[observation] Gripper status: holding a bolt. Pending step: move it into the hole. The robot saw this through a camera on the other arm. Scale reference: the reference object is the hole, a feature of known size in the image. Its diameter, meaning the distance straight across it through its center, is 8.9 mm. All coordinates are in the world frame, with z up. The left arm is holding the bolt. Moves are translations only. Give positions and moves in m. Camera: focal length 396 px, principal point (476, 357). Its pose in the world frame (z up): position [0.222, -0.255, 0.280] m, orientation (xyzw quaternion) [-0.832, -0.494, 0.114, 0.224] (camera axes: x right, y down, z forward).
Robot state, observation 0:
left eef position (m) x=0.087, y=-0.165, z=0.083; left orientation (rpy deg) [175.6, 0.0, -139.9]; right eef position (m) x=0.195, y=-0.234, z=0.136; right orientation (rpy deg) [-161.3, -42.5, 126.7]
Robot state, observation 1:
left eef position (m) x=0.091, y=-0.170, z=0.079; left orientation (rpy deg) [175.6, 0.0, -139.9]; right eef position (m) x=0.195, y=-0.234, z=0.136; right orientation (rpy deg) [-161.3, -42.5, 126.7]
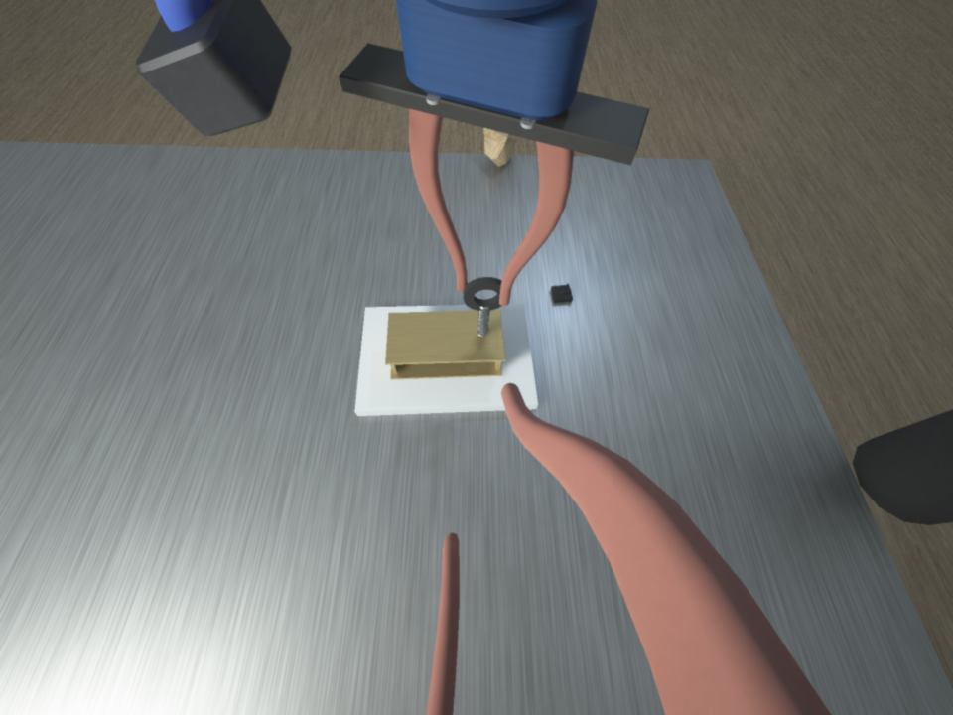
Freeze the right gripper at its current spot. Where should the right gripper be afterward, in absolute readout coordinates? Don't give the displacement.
x=0.195, y=-0.234, z=0.136
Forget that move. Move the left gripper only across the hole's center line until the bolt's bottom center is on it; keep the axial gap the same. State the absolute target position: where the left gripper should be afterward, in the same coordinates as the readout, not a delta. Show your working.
Now at x=0.091, y=-0.170, z=0.079
Move by x=-0.002, y=0.003, z=0.000
x: 0.091 - 0.002 = 0.089
y: -0.170 + 0.003 = -0.167
z: 0.079 + 0.000 = 0.079
So: x=0.089, y=-0.167, z=0.079
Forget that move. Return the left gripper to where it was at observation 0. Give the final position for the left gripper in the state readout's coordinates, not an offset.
x=0.087, y=-0.165, z=0.083
